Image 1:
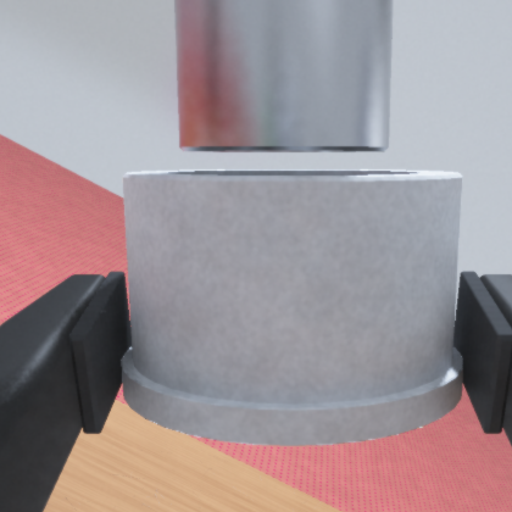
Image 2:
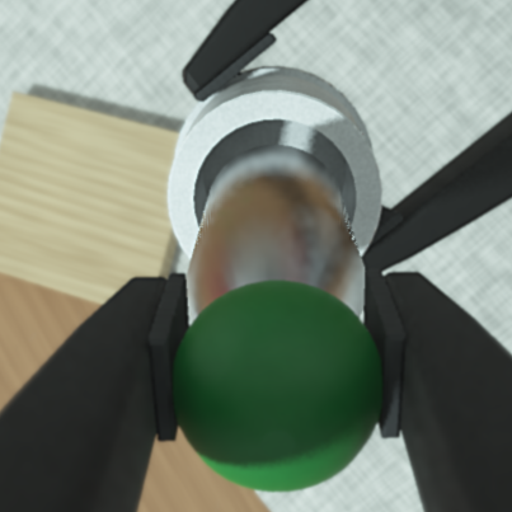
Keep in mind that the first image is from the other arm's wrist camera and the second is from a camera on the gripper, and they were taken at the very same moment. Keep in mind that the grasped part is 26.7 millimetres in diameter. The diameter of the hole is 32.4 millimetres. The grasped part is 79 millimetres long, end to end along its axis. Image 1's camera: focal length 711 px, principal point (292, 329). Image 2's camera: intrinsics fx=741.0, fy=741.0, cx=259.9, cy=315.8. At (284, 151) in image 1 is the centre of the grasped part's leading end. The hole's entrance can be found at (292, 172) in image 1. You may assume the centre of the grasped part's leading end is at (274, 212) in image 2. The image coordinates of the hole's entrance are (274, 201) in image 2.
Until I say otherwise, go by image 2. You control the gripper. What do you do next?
It's lined up and straight, so guide it straight in.
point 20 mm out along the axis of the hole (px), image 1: (292, 4)
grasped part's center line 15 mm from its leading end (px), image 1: (284, 26)
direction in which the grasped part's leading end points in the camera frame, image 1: [0.00, 0.97, 0.23]
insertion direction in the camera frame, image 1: [0.00, 0.97, 0.24]
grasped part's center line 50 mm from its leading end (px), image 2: (276, 320)
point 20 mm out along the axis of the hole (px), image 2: (275, 233)
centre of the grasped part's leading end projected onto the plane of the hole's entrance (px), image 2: (274, 208)
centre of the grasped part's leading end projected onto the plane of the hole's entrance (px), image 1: (284, 172)
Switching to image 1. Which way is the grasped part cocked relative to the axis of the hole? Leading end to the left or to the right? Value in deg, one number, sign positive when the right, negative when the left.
0
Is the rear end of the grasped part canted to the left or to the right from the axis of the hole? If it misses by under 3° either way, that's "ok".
ok
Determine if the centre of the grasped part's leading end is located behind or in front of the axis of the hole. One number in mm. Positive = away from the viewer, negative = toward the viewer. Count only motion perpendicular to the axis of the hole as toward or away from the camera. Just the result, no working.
0.8
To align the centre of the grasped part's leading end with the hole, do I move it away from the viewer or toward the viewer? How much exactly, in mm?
toward, 0.8 mm
